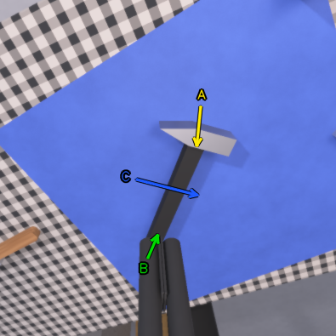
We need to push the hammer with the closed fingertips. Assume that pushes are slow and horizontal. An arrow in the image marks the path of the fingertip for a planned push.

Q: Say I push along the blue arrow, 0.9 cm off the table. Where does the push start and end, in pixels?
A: From (136, 179) to (197, 195)

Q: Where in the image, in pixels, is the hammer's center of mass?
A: (197, 145)

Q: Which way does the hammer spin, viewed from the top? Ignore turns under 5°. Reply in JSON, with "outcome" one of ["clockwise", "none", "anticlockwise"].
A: {"outcome": "anticlockwise"}
